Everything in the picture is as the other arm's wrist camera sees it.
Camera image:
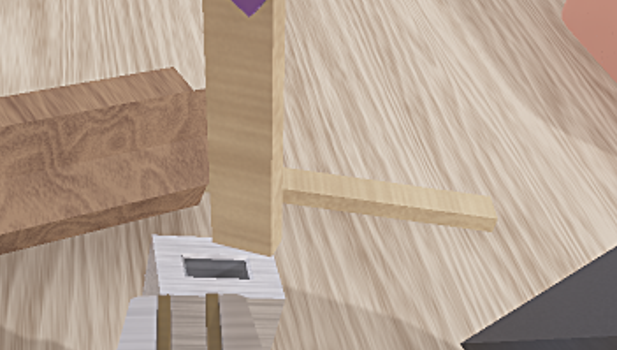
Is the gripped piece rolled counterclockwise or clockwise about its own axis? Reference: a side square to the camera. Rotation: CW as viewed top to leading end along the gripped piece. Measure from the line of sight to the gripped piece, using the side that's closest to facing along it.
Clockwise
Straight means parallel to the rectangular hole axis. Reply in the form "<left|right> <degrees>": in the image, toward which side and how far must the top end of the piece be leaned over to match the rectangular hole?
right 11
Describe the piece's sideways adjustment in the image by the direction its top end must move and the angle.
Right, 11°
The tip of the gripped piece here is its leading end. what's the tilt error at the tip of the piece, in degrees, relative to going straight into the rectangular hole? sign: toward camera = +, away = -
-3°
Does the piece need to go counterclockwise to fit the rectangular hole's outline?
Yes
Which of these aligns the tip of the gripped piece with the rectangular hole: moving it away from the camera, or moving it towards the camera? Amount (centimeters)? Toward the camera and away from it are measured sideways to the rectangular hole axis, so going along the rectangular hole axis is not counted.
Away, 0.15 cm
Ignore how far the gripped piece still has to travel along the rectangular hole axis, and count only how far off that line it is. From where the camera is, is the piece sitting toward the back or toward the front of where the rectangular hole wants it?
front
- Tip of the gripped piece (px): (246, 241)
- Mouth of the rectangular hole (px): (217, 266)
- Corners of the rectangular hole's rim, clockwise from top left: (184, 255), (245, 257), (250, 277), (187, 274)
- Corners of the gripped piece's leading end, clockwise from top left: (223, 226), (281, 240), (271, 257), (212, 242)
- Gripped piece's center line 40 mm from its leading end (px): (244, 38)
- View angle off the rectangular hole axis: 51°
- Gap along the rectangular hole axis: 0.83 cm
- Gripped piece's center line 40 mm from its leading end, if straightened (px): (296, 39)
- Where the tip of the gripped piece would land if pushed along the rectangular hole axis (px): (238, 276)
